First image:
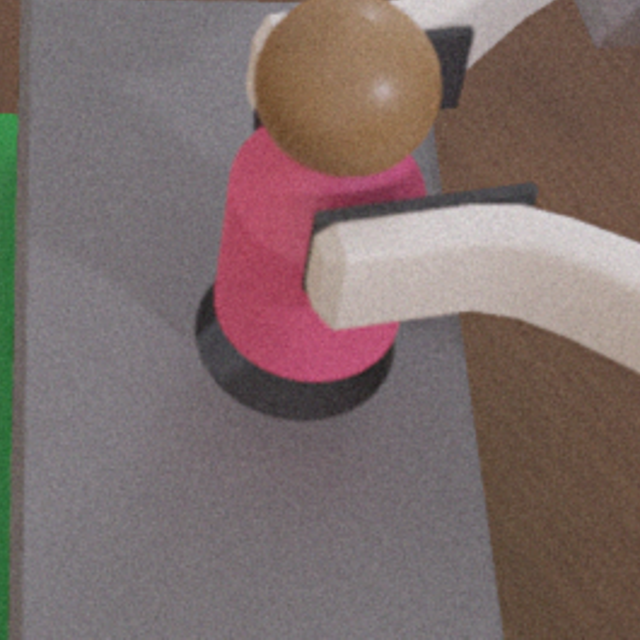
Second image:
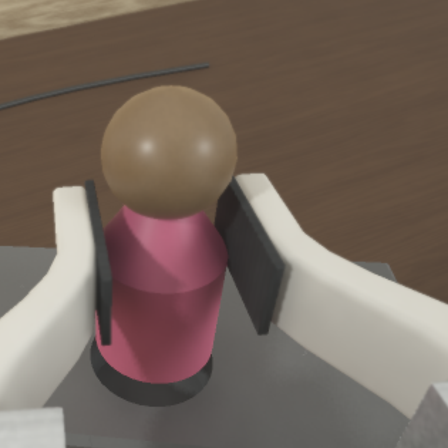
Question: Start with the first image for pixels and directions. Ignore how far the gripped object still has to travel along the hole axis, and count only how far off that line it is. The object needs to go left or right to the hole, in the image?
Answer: Left
